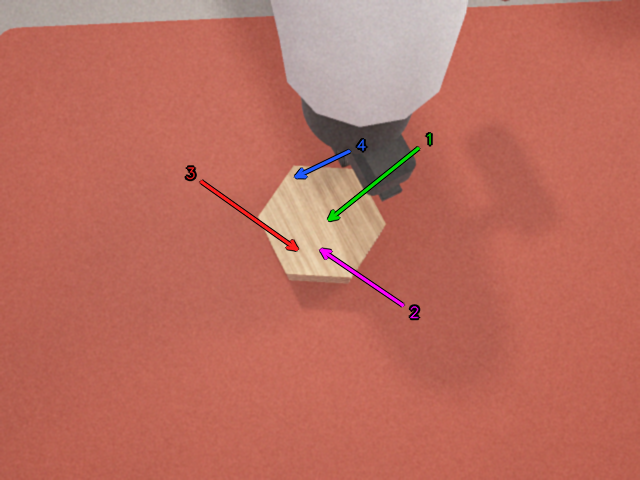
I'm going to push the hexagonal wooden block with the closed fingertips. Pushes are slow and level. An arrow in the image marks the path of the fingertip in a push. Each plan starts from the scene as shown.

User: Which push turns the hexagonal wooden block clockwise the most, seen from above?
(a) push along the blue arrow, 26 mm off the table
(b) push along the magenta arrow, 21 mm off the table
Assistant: (b)
